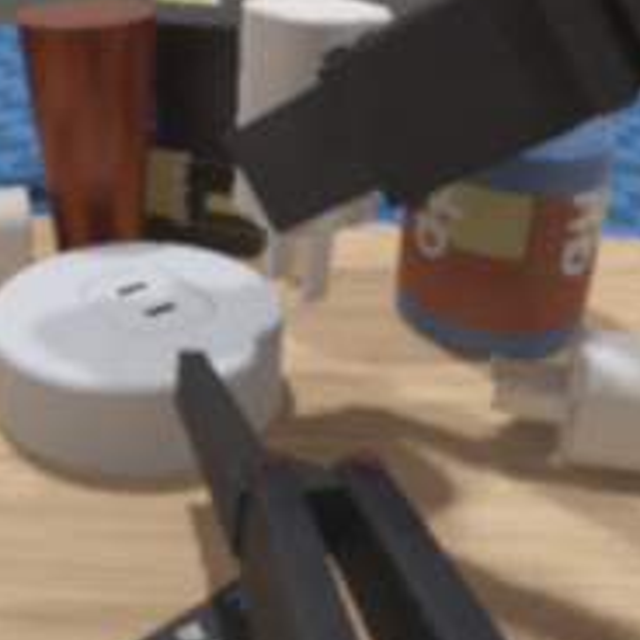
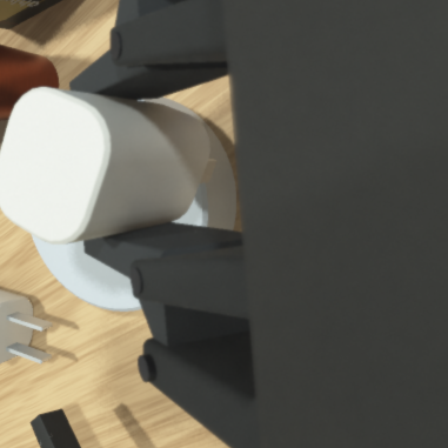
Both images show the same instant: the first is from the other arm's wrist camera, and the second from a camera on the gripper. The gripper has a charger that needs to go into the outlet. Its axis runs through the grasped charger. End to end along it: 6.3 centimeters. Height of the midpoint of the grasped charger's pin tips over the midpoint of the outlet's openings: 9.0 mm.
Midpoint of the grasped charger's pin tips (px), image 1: (296, 290)
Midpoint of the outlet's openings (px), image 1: (146, 298)
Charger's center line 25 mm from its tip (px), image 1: (306, 184)
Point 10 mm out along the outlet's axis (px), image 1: (145, 261)
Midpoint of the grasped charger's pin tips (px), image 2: (190, 161)
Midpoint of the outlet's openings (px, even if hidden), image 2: (104, 190)
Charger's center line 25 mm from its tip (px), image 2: (145, 162)
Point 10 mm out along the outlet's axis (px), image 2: (86, 193)
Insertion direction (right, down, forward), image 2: [0.61, -0.08, 0.79]
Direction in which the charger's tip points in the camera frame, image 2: [0.59, -0.03, 0.81]
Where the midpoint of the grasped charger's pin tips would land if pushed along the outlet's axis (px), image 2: (204, 159)
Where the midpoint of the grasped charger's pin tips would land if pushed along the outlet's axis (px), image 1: (294, 325)

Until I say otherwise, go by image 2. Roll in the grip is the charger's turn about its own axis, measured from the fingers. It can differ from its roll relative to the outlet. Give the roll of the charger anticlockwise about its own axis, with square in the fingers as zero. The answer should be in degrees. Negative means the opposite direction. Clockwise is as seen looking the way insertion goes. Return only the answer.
-26

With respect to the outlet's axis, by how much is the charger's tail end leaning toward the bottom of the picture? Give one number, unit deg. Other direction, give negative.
-2

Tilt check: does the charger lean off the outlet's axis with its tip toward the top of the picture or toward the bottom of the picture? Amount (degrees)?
2° down

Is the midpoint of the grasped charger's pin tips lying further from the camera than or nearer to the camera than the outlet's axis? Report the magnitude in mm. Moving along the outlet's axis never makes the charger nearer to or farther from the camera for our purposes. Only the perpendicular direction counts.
36.3 mm nearer

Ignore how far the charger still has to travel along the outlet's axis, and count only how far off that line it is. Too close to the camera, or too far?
Too close.

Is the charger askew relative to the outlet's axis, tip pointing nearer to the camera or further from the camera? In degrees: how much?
2° further

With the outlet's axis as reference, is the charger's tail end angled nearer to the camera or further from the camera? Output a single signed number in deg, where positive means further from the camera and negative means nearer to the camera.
-2

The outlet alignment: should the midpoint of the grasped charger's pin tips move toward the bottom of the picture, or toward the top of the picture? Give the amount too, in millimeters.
4.4 mm down

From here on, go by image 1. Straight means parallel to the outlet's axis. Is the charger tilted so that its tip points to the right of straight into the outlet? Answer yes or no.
no
